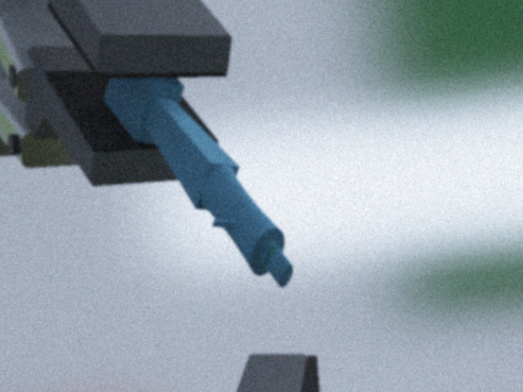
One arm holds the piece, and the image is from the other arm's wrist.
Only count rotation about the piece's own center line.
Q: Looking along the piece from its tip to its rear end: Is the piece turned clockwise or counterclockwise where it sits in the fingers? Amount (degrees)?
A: clockwise, 11.9 degrees

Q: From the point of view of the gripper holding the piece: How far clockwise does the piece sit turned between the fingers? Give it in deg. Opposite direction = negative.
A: -11.9

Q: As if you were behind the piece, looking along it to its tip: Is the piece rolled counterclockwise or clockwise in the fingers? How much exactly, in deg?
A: counterclockwise, 11.9 degrees

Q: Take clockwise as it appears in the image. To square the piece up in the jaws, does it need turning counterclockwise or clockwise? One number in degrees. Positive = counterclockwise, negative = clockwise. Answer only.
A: 11.9
